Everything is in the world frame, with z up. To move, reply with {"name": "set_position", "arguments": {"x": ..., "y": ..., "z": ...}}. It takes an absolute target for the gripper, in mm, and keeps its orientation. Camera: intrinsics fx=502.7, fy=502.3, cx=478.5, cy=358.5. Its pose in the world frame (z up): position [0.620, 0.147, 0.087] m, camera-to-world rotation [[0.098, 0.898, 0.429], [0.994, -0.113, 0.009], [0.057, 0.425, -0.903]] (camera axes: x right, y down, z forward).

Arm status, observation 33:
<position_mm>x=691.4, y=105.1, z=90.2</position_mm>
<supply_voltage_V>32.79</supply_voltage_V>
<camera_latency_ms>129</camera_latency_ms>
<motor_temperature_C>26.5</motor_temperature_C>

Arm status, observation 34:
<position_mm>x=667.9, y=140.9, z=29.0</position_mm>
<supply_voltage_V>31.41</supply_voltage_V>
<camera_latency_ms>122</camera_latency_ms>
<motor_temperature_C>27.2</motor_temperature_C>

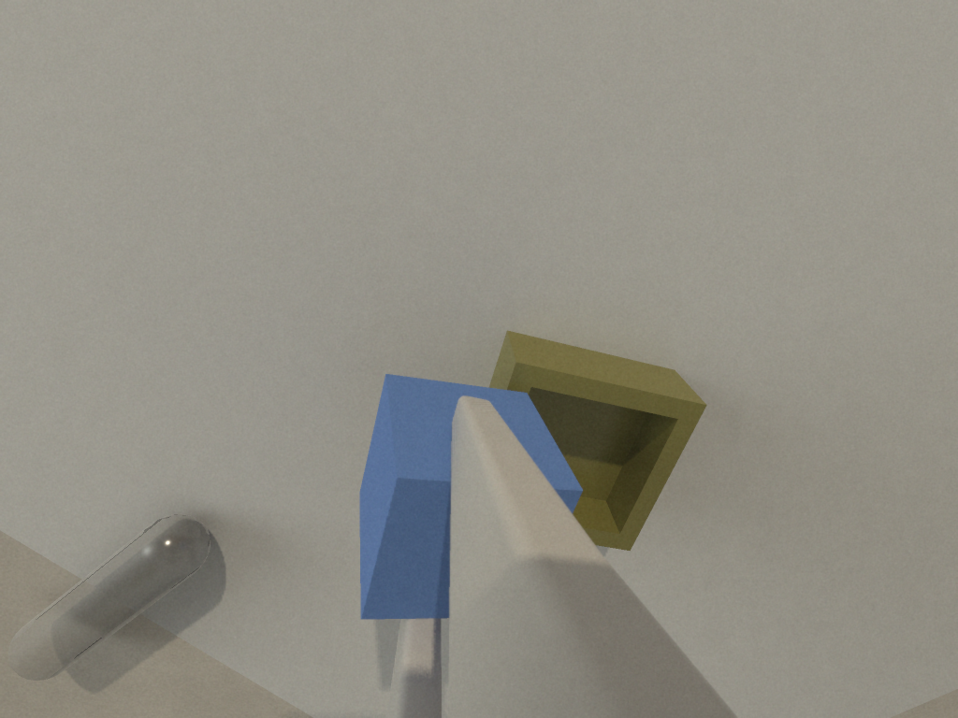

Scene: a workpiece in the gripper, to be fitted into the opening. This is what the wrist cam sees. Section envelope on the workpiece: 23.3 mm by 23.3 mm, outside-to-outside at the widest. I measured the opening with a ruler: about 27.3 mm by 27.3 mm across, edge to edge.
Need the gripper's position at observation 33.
x=691.4, y=105.1, z=90.2

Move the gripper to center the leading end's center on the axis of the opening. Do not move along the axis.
{"name": "set_position", "arguments": {"x": 678.4, "y": 164.5, "z": 29.0}}
